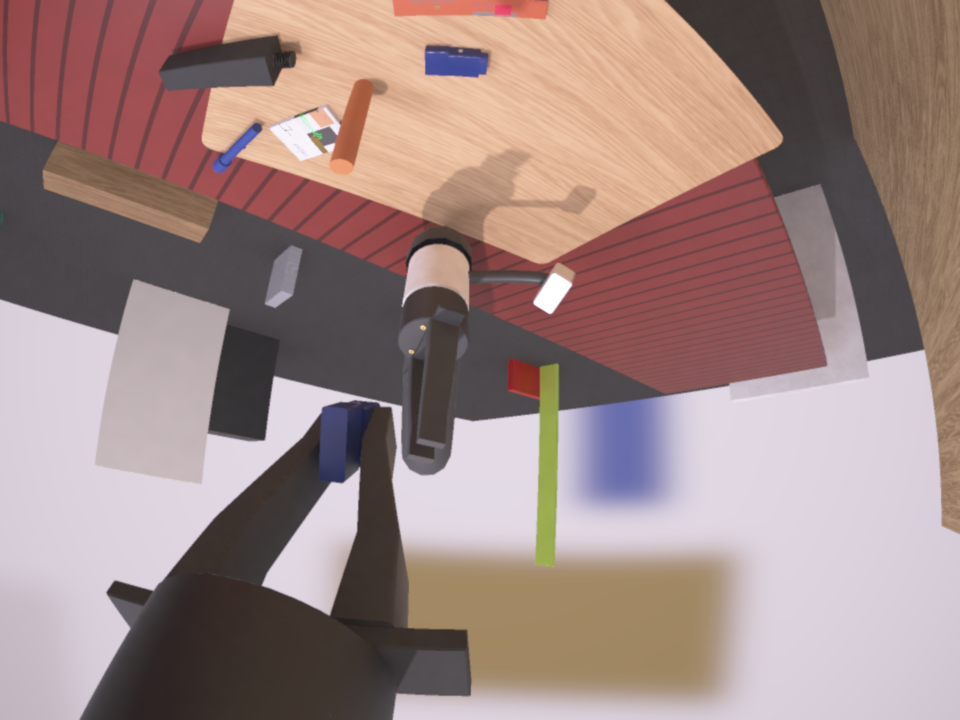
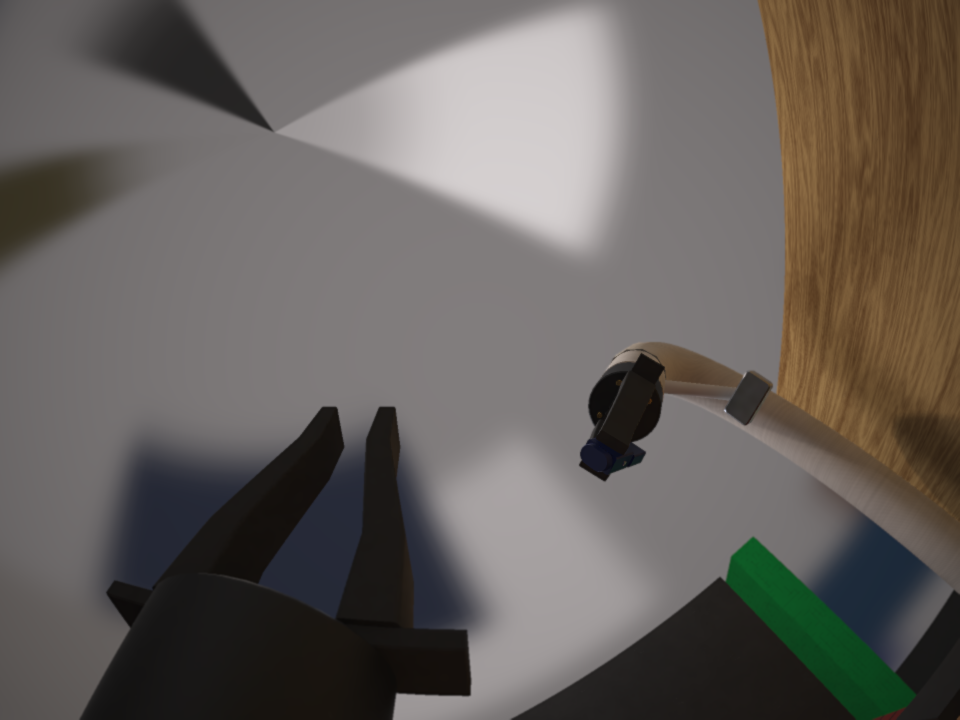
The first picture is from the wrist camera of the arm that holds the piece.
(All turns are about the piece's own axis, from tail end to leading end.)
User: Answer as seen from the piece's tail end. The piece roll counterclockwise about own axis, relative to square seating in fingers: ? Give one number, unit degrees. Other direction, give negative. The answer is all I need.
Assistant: -6
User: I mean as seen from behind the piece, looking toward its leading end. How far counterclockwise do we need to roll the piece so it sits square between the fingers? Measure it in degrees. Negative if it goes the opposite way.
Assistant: +6
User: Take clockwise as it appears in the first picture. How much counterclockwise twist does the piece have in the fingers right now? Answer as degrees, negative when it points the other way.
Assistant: -6
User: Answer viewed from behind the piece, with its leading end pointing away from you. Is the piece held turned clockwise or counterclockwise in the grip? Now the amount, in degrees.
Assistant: clockwise, 6 deg
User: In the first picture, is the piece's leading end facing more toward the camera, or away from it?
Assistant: away
